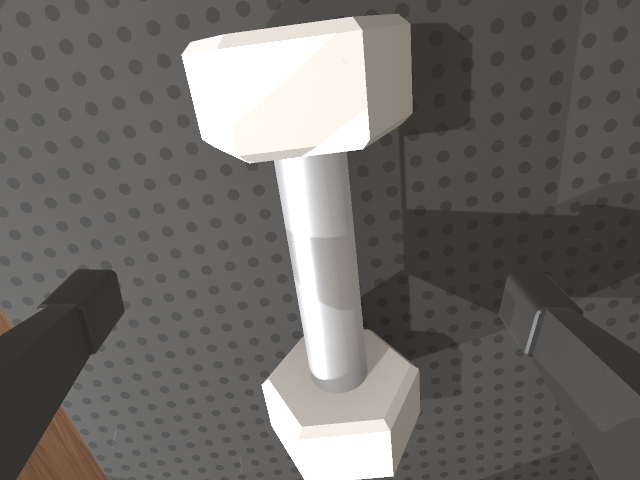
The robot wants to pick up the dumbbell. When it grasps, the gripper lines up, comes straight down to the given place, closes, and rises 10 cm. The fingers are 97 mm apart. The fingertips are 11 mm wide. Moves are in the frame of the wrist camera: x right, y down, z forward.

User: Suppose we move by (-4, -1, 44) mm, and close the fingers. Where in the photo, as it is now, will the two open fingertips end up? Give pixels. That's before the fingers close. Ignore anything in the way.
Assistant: (168, 275) and (437, 277)

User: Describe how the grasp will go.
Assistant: It slips out of the fingers as they lift.

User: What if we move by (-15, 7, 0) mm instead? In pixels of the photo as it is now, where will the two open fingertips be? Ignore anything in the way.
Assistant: (64, 318) and (445, 321)

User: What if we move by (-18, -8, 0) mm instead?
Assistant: (49, 261) and (430, 264)
